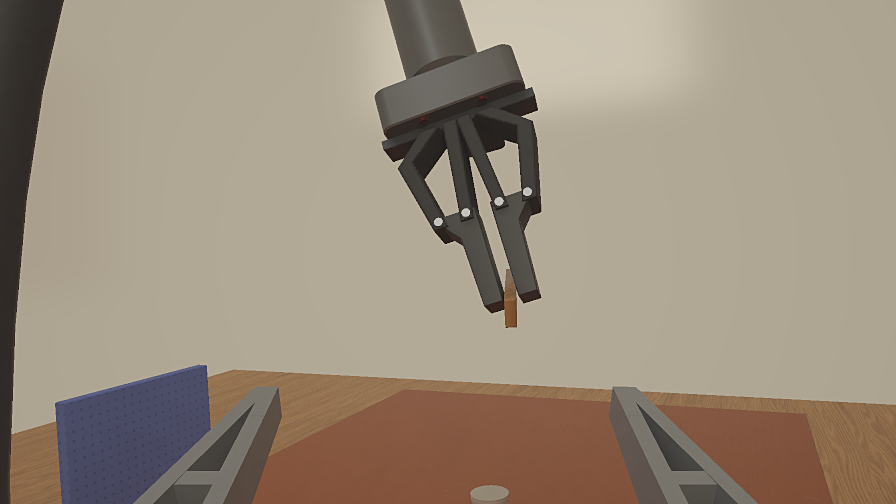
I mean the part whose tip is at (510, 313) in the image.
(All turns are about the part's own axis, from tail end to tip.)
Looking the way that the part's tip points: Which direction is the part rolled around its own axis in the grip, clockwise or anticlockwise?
Anticlockwise

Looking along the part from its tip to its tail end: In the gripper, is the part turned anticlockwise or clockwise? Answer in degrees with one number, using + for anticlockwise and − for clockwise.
-15.4

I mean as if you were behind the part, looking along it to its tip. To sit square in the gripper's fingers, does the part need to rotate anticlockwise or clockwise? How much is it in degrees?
Clockwise, 15.4°

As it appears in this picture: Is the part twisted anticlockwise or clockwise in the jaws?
Clockwise
